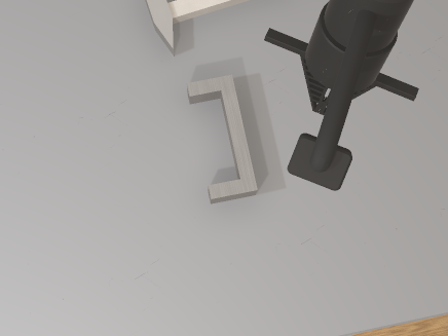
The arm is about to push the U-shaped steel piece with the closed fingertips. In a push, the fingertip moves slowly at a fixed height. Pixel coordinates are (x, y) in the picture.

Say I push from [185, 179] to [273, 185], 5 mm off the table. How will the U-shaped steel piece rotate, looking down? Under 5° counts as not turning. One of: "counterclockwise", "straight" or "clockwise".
counterclockwise
